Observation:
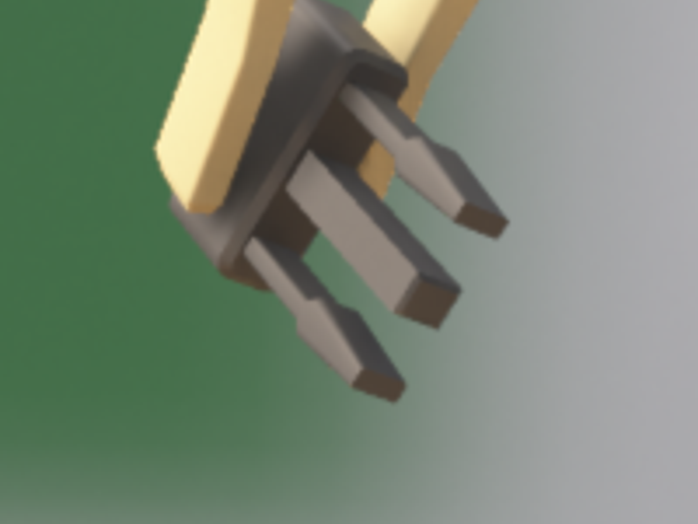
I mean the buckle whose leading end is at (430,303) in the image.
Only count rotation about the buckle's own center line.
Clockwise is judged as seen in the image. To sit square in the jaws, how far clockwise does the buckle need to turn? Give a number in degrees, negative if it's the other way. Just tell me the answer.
-16

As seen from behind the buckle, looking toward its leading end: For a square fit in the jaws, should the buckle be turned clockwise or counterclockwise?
clockwise

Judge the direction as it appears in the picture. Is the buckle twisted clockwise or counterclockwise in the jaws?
clockwise
